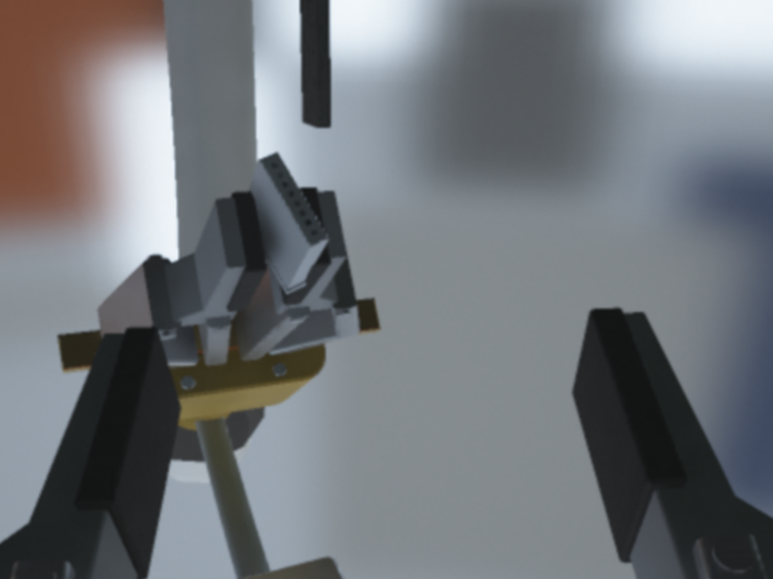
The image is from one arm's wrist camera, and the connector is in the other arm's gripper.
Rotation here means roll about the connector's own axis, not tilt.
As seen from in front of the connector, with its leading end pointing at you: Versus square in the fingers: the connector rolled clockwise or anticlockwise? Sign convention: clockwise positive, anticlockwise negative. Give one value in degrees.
-19
